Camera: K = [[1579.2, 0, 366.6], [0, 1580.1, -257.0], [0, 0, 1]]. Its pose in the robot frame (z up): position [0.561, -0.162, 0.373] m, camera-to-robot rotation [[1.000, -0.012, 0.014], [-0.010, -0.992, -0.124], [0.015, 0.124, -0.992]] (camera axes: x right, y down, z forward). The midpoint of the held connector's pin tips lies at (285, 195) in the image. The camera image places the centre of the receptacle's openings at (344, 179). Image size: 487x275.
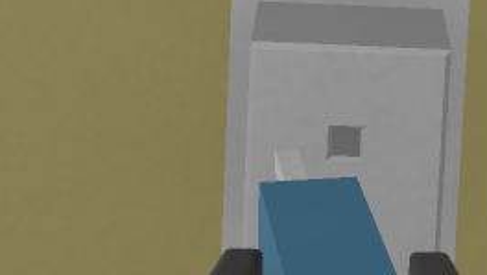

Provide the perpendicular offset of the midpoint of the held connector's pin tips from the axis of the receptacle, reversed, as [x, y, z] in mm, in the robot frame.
[4.0, -0.1, 0.0]
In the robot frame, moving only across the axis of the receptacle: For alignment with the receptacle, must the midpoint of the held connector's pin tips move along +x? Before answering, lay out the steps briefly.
Move right ≈ 4.0 mm, along [1.00, -0.06, 0.00]
Move farther from the camera ≈ -0.1 mm, along [-0.06, -1.00, 0.00]
x: 4.0 × 1.0 + -0.1 × -0.06 = 4.0 mm
Final answer: Yes
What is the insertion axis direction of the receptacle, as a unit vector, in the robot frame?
[0.00, 0.00, -1.00]
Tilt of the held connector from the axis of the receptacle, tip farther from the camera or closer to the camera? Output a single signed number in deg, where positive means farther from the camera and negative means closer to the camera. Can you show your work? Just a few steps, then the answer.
Tip at (285, 195)
10 mm back along its center line: (307, 268)
If it were straight, that would be at (279, 261)
The difference has a component of 7.4 px farther from the camera
At about 15.42 px/mm, that's 7.4 / 15.42 = 0.5 mm
Its rear end leans asin(0.5 / 10) = 3° that way, so its tip points closer to the camera
Final answer: -3
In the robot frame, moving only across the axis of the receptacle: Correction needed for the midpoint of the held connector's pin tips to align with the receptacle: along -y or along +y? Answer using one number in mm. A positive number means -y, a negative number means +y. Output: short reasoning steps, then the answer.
Move right ≈ 4.0 mm, along [1.00, -0.06, 0.00]
Move farther from the camera ≈ -0.1 mm, along [-0.06, -1.00, 0.00]
y: 4.0 × -0.06 + -0.1 × -1.0 = -0.1 mm
Final answer: 0.1
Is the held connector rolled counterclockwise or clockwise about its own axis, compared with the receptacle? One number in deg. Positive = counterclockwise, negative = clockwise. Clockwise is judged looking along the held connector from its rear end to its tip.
2
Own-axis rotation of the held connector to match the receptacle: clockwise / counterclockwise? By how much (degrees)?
Clockwise, 2 degrees
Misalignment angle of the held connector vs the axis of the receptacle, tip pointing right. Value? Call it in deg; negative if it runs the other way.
-10
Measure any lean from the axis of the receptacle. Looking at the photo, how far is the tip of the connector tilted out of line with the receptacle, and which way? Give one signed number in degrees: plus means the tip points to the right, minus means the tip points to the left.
-10°
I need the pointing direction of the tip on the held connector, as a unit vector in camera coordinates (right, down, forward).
[-0.19, -0.18, 0.97]
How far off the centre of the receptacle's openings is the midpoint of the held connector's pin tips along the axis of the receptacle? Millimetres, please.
2.9 mm
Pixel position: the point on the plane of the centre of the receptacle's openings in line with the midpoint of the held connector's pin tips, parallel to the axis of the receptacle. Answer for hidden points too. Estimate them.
(287, 178)
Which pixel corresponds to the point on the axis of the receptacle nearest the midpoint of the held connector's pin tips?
(344, 195)
